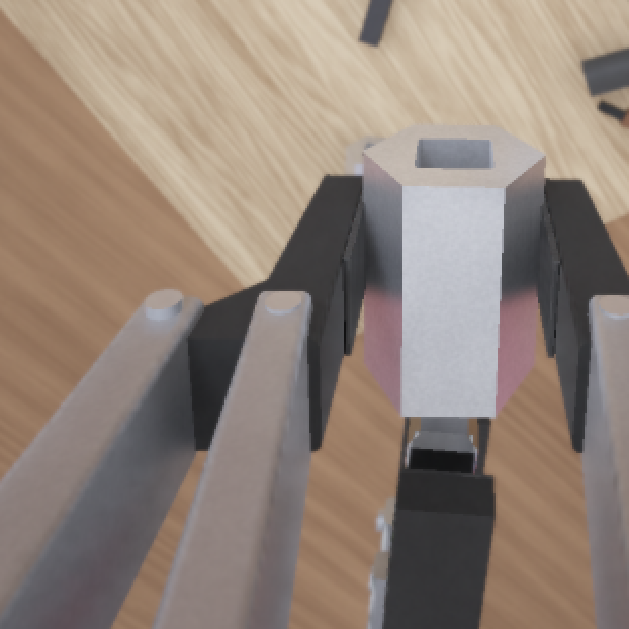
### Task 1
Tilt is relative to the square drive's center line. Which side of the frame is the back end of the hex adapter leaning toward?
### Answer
Left
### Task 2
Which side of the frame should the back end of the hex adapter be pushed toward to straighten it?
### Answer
Right
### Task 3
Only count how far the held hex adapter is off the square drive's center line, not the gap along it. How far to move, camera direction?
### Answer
2 mm toward the camera.
